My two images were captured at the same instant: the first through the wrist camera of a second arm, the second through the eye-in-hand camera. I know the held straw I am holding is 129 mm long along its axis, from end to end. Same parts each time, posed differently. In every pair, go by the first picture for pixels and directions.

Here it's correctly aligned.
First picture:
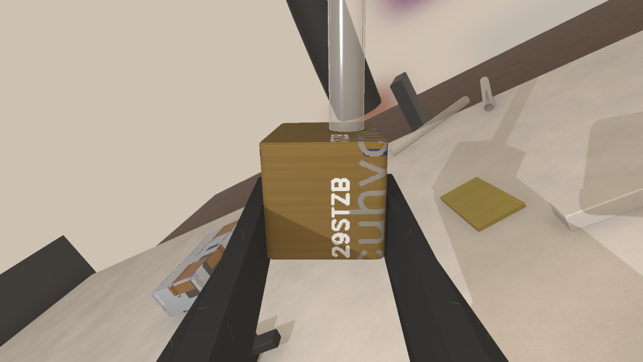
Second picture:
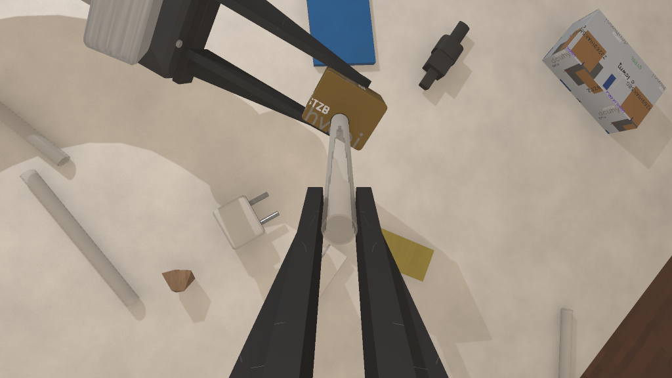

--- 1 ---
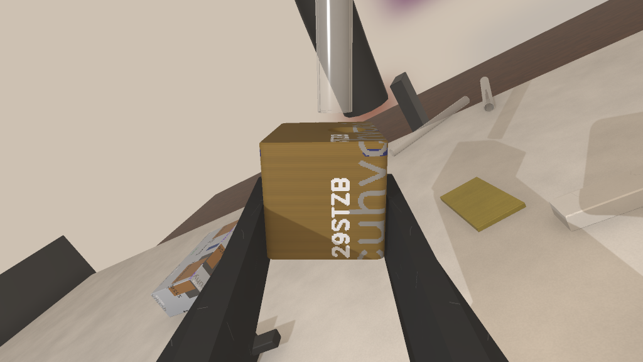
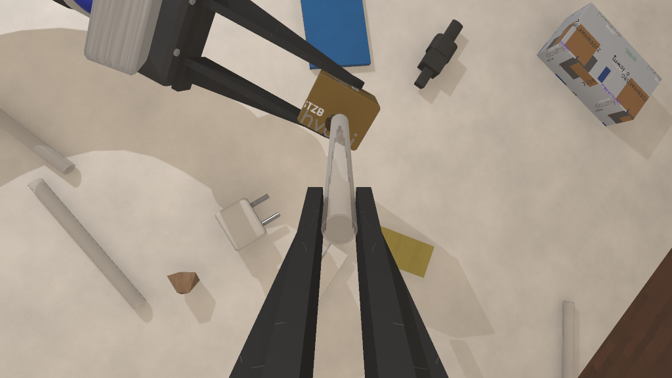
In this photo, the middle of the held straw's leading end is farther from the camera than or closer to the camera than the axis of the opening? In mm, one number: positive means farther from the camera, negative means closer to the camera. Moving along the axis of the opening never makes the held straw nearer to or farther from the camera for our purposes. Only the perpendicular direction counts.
1.9
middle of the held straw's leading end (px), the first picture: [334, 111]
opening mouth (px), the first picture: [346, 129]
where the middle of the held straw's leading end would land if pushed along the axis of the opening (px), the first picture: [335, 129]
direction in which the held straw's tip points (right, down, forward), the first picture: [0.02, 0.96, 0.28]

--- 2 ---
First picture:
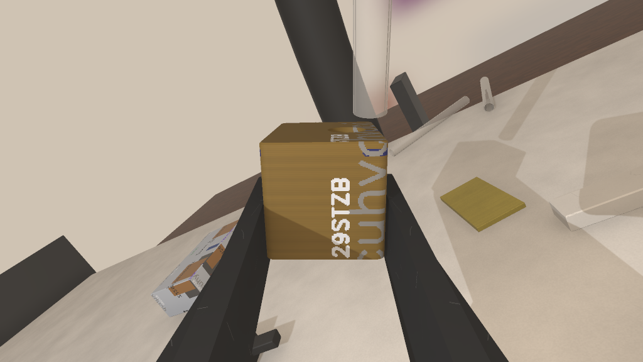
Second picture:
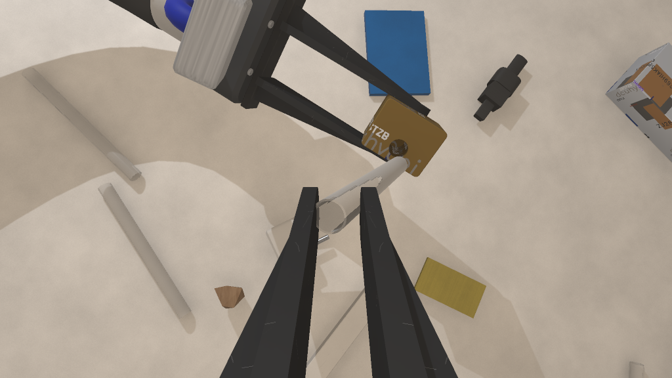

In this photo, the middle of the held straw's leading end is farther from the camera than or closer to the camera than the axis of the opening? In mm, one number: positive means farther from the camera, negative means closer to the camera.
5.7
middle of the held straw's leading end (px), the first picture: [370, 112]
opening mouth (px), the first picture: [346, 129]
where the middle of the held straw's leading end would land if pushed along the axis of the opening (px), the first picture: [369, 127]
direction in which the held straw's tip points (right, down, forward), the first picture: [0.05, 0.86, 0.51]
